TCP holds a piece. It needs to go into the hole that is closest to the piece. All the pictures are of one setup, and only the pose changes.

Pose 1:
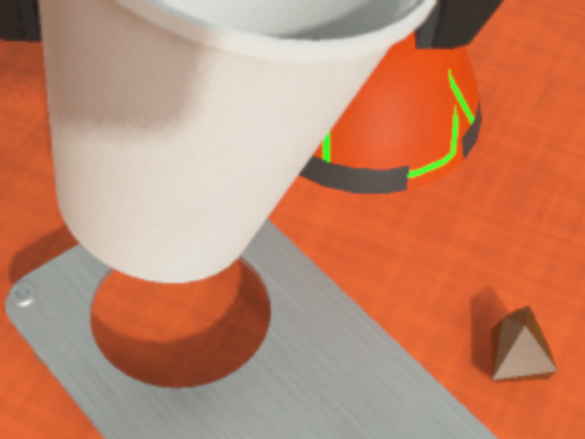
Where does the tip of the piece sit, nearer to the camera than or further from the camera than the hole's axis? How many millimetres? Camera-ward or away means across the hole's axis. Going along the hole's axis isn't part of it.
Further, 0.7 mm

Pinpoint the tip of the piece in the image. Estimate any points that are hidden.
(157, 199)

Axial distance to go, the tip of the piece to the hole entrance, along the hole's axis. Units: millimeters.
33.3 mm

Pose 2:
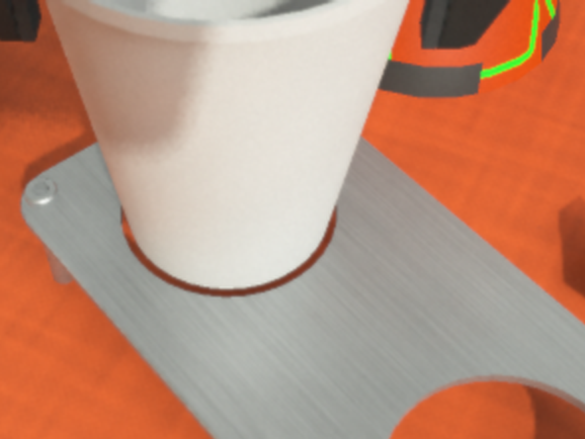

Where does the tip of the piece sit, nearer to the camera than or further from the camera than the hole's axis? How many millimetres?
0.0 mm

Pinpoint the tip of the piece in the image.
(228, 207)

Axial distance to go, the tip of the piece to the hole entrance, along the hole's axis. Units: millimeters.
0.4 mm

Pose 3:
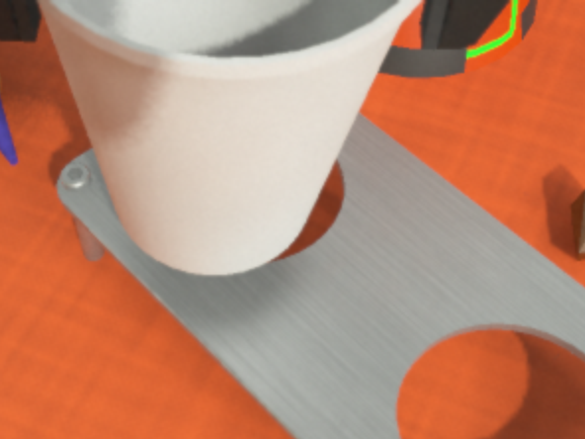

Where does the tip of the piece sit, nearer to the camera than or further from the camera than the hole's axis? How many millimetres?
Nearer, 11.5 mm

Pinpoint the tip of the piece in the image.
(212, 189)

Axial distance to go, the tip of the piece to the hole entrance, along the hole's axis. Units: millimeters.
11.5 mm

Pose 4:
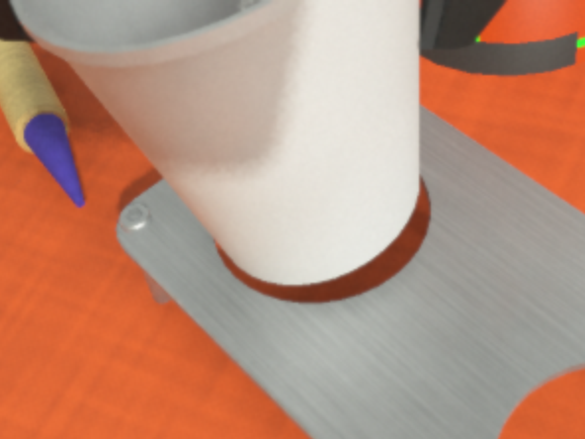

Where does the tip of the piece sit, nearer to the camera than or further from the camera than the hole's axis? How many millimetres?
Further, 0.3 mm

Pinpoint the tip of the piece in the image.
(315, 200)

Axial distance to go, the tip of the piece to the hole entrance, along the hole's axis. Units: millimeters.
3.5 mm

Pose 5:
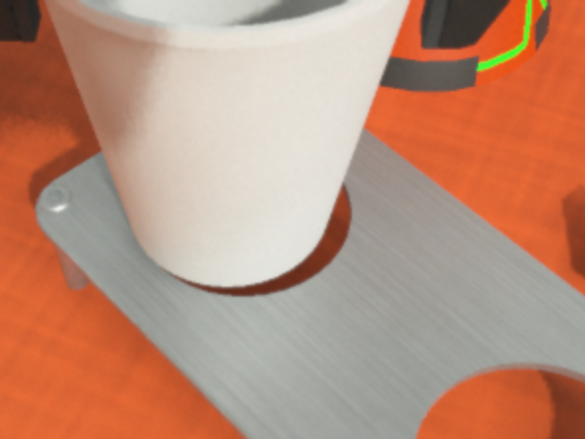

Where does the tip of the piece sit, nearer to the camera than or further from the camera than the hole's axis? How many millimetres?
Nearer, 0.1 mm

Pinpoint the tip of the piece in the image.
(228, 204)

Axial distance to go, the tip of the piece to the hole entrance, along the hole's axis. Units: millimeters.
1.4 mm

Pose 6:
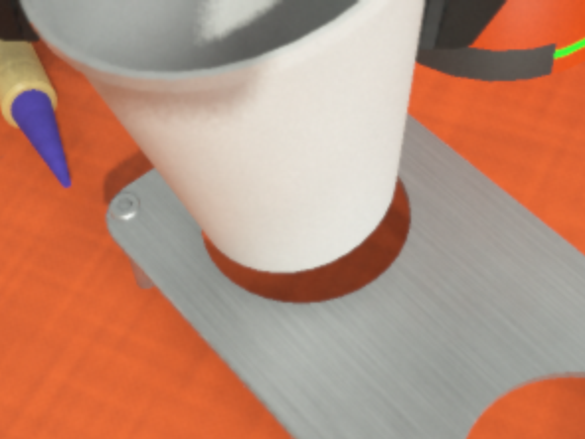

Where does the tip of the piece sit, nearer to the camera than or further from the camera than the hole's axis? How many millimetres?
Further, 1.3 mm

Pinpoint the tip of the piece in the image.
(293, 183)

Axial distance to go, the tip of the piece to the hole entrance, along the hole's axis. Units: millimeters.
7.3 mm

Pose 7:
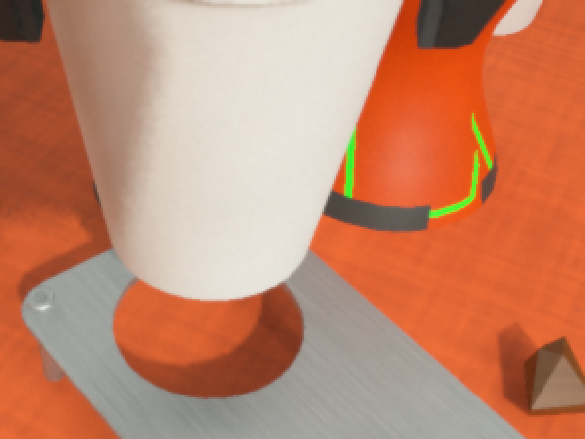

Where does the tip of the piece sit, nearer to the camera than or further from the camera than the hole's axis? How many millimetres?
Further, 0.5 mm

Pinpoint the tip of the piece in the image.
(210, 225)

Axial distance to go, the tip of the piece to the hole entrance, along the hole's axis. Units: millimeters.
25.1 mm
